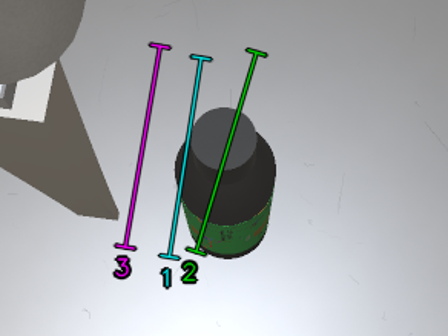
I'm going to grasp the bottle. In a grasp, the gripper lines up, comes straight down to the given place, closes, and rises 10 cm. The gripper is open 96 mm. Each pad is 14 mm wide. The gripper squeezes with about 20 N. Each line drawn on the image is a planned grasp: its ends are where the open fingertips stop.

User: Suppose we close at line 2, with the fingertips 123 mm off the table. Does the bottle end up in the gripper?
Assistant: Yes
